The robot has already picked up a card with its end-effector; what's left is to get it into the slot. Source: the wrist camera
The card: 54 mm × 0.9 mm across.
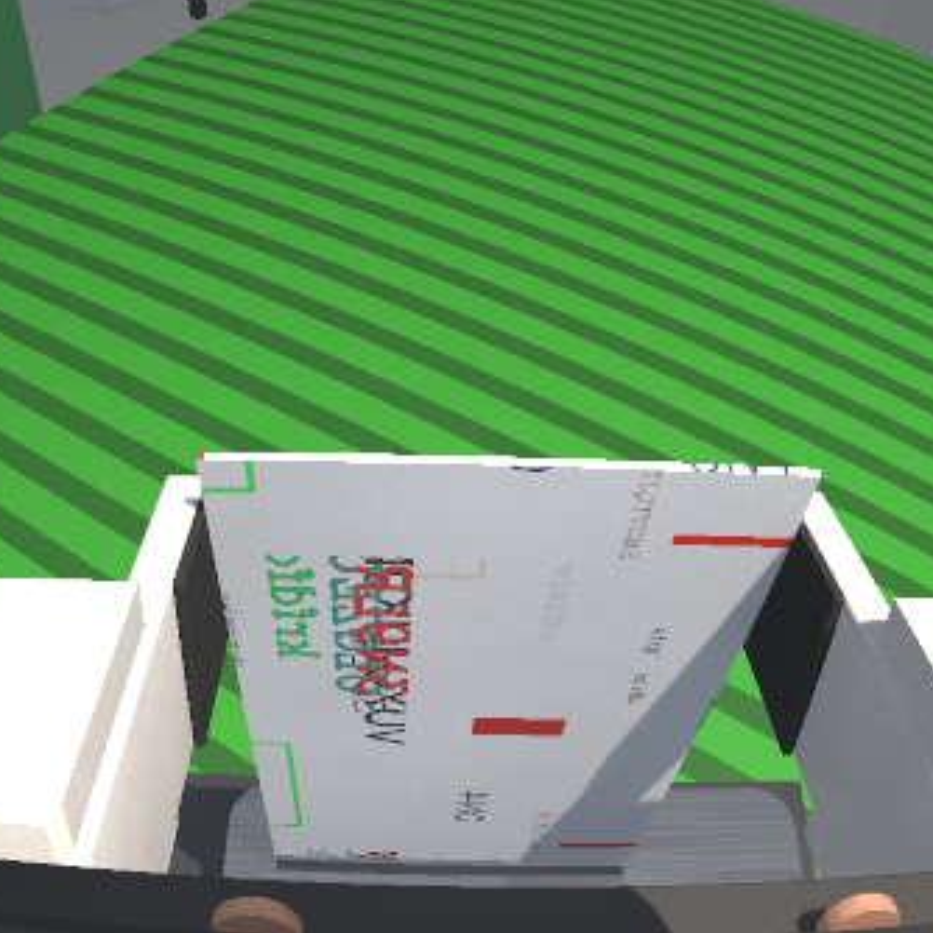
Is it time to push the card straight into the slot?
Yes. It's lined up and straight, so push it straight in.
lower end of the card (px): (453, 858)
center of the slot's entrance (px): (451, 870)
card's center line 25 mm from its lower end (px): (466, 786)
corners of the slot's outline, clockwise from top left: (280, 859), (619, 865), (620, 875), (279, 869)
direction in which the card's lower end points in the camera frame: [0.05, 0.62, 0.79]
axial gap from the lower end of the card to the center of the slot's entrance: 5 mm
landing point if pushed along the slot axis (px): (450, 870)
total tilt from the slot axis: 0 degrees
